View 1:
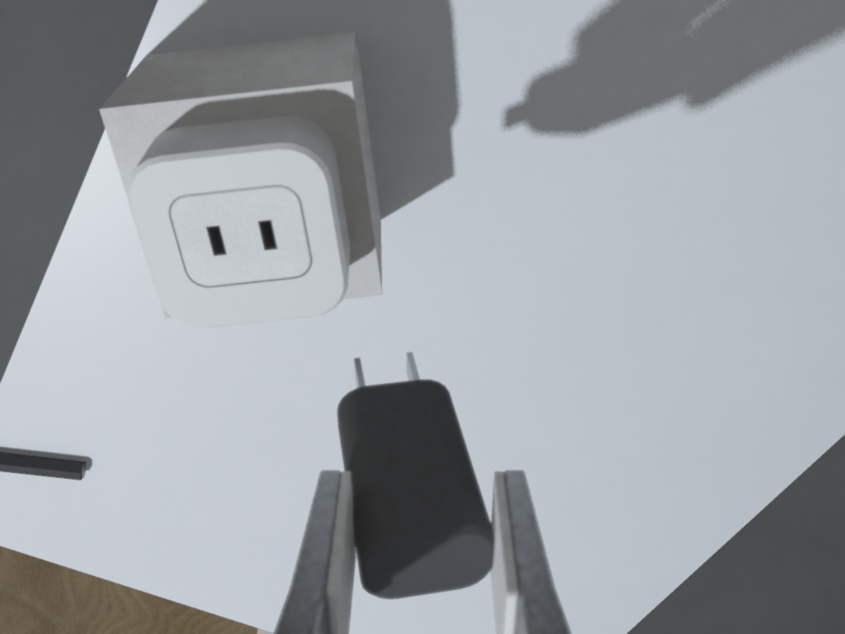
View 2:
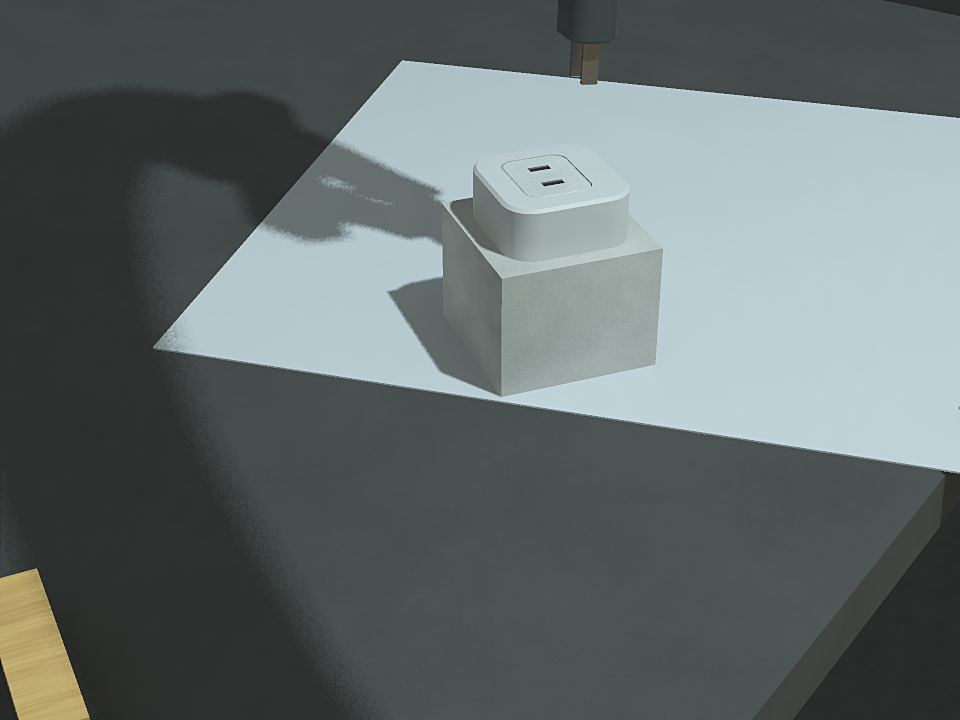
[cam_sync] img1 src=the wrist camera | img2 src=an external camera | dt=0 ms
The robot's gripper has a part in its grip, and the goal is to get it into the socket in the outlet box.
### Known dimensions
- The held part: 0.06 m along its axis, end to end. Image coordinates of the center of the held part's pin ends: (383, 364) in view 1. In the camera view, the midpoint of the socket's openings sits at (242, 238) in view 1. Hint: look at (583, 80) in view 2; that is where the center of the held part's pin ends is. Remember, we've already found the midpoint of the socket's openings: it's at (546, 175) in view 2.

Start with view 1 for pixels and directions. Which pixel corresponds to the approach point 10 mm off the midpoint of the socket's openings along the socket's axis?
(236, 257)
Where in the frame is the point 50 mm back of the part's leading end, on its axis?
(420, 526)
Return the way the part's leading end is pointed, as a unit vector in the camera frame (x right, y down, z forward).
[-0.18, -0.59, 0.79]
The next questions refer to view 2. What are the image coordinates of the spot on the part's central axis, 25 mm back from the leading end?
(587, 13)
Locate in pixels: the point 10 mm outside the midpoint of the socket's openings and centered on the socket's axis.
(546, 150)
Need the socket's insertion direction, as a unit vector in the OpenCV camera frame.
[0.00, 0.84, 0.54]
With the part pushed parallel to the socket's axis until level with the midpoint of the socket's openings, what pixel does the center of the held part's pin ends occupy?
(581, 130)
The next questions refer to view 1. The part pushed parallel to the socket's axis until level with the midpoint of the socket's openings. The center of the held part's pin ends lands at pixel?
(382, 318)
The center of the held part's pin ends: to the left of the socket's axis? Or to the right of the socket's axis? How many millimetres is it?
right, 38 mm
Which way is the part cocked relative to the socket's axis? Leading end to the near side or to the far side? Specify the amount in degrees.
near side, 3°
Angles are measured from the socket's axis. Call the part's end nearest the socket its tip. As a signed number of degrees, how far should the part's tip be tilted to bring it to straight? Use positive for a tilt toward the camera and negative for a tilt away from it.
-3°
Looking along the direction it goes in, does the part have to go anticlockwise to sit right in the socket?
Yes
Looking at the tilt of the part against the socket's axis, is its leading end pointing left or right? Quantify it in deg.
left, 8°
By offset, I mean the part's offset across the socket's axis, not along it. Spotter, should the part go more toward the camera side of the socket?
Yes
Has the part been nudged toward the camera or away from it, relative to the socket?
Away from it
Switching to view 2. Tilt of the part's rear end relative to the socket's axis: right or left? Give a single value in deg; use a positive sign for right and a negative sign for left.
1
